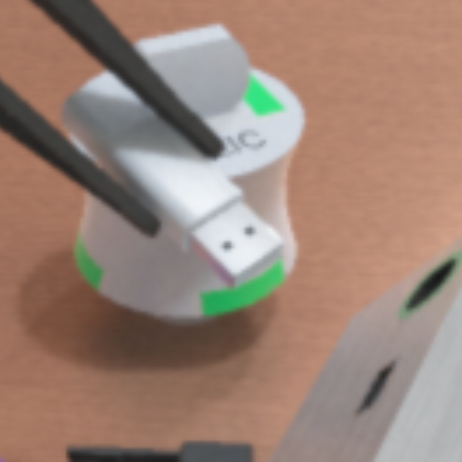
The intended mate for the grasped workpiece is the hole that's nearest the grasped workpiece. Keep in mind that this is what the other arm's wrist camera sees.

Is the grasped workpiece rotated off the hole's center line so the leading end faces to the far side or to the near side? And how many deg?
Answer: 28 degrees to the near side

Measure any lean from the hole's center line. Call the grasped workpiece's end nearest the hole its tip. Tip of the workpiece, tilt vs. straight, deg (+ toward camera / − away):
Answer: 28°

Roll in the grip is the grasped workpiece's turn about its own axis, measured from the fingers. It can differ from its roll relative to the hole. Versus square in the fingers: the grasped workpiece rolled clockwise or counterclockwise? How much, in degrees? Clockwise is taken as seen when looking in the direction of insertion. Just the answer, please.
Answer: 22 degrees counterclockwise

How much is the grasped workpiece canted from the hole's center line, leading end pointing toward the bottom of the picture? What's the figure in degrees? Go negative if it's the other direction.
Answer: +2

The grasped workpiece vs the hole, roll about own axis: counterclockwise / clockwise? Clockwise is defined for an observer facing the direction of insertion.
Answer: clockwise

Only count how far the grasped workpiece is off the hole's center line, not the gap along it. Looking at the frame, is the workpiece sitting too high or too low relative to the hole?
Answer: Too high

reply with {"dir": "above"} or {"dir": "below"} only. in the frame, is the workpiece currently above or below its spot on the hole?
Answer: {"dir": "above"}

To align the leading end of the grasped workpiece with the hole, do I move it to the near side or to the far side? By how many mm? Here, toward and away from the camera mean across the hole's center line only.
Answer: Hard to tell from this view: probably between 11.0 mm to the near side and 1.0 mm to the far side. A closer look or another angle would help.

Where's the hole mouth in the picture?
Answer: x=377, y=387

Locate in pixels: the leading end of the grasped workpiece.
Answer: x=258, y=266

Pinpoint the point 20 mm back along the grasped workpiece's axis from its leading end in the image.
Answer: x=185, y=194

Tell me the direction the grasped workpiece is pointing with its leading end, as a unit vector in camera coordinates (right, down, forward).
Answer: [0.66, 0.68, -0.32]

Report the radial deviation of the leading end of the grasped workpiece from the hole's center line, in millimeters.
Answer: 1.6
